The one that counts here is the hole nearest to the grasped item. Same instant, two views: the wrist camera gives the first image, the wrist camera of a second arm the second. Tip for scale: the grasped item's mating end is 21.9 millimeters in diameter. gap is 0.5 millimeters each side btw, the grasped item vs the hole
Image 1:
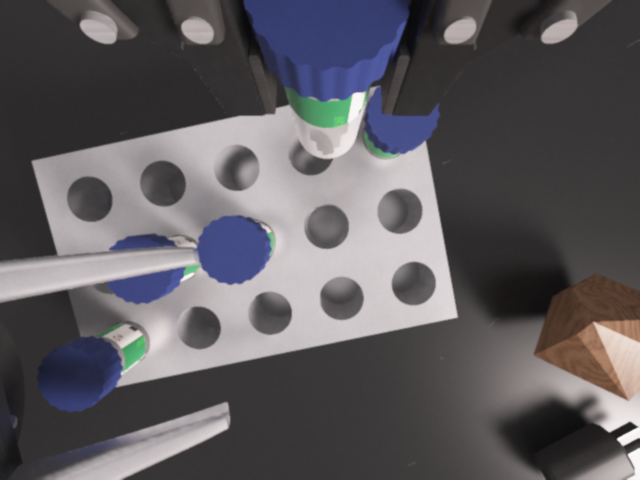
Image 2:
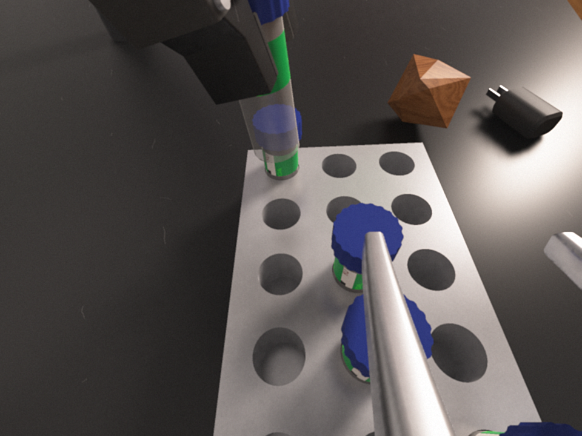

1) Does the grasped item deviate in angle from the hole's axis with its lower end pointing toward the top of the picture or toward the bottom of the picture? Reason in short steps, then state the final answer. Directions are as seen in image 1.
Lower end at [327, 129]
50 mm back along its center line: [327, 50]
If it were straight, that would be at [326, 70]
The difference has a component of 19.8 px toward the top of the picture
At about 4.86 px/mm, that's 19.8 / 4.86 = 4.1 mm
Its tail end leans asin(4.1 / 50) = 5° that way, so its lower end points toward the bottom of the picture
Final answer: down
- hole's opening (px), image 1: [310, 152]
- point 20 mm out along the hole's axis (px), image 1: [308, 143]
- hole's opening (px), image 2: [281, 213]
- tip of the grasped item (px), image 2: [276, 148]
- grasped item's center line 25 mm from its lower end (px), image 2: [266, 101]
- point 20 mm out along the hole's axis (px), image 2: [278, 191]
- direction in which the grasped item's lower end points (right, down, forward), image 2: [0.12, 0.60, 0.79]
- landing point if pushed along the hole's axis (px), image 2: [283, 202]
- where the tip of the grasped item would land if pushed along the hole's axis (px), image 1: [327, 150]
